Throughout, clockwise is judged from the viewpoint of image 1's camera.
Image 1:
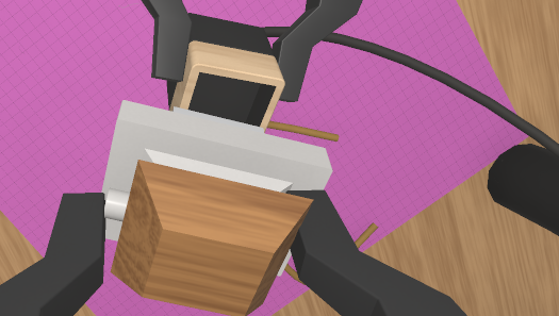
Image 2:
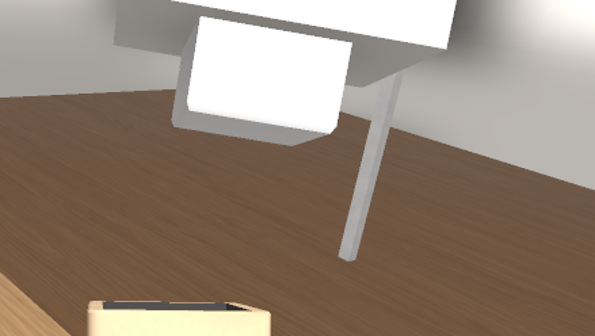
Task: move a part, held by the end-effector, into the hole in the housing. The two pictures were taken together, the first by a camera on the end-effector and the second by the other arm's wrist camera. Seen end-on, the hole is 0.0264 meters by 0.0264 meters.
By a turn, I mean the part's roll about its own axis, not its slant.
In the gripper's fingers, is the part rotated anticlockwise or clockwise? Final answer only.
Clockwise
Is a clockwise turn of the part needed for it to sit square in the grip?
No
